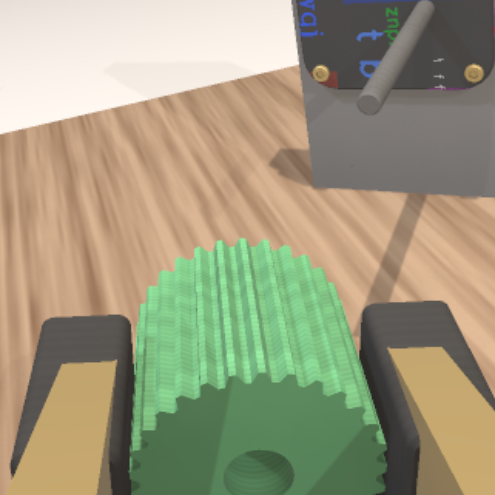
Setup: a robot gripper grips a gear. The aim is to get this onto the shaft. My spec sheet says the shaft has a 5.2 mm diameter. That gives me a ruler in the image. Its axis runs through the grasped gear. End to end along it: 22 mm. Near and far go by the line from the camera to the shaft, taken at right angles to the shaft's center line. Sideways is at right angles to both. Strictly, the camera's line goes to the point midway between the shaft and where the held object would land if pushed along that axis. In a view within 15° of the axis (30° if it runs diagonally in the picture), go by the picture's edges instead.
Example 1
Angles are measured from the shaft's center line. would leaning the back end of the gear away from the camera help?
yes
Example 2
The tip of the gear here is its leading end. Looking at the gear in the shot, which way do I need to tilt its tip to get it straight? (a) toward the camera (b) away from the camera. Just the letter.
a
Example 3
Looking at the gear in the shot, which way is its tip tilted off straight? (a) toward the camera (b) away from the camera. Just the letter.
b
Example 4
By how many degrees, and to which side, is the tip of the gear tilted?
22° to the left
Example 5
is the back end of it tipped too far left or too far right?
right
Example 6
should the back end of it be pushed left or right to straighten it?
left
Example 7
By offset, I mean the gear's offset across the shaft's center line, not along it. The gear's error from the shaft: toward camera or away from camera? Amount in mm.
Toward camera, 9.1 mm.
